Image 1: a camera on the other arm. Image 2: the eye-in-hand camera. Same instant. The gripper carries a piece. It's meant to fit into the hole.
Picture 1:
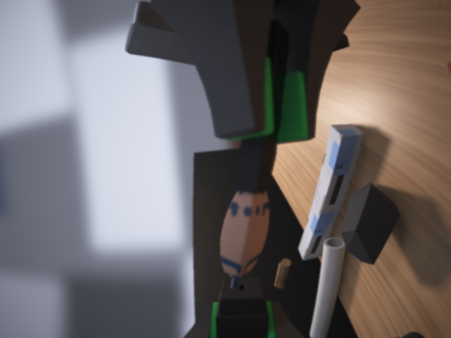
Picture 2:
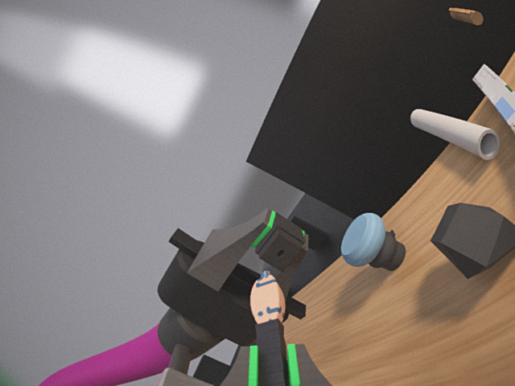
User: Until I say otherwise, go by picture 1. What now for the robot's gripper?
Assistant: Tilt the piece's tail end 10° left and 8° away from the camera, pivoting on its leading end. Turn it 31° counterclockwise, as seen from its tail end. Move the piece 1.9 mm right and 9.6 mm away from the camera. Then slide it straight in.

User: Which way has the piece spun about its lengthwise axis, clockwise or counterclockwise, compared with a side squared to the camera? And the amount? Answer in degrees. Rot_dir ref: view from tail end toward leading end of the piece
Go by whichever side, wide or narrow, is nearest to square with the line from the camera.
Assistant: Can't tell exactly from this view: somewhere between 32° clockwise and 2° counterclockwise. A closer look or another angle would help.

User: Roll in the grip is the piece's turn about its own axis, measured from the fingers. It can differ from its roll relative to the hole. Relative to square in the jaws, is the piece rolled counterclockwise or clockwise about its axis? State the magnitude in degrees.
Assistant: Hard to tell from this view: somewhere between 4° counterclockwise and 32° counterclockwise. A closer look or another angle would help.
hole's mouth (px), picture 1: [241, 287]
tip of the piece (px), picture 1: [235, 285]
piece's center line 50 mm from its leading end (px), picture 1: [265, 105]
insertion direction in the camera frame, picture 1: [0.04, 1.00, -0.02]
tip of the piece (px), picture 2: [265, 272]
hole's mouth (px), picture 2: [280, 253]
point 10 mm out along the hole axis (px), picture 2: [281, 264]
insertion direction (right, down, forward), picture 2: [0.04, -0.24, 0.97]
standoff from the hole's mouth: 5.7 mm
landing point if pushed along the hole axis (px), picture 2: [265, 266]
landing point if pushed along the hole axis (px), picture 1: [235, 301]
